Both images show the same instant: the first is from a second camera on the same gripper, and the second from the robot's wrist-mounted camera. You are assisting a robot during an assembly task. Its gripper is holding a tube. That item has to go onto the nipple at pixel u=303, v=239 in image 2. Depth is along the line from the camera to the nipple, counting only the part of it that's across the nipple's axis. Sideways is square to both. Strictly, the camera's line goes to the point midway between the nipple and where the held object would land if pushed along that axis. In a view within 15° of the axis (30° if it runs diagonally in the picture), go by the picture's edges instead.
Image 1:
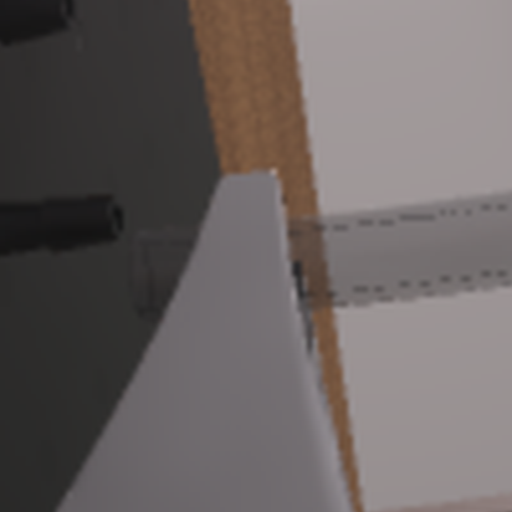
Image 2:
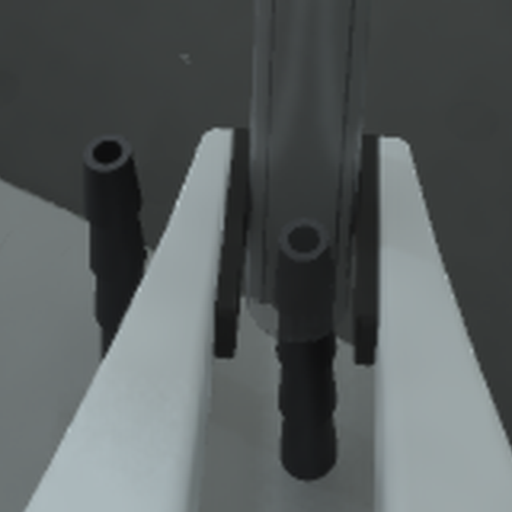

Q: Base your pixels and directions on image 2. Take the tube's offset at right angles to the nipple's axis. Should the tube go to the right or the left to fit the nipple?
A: It should go to the right.

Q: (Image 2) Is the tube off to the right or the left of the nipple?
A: It's off to the left.

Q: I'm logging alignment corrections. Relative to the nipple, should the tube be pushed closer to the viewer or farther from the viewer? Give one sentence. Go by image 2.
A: It should be pushed farther from the viewer.

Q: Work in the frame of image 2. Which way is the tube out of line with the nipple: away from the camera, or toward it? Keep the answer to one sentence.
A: It is out of line toward the camera.

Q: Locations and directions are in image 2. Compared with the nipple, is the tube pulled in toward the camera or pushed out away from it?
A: Pulled in

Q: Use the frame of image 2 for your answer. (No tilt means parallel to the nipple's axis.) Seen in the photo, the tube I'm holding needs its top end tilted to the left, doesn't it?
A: Yes

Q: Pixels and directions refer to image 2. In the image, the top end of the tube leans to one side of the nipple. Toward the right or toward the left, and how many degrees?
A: Toward the right, 3°

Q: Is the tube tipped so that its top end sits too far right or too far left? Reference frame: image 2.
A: right
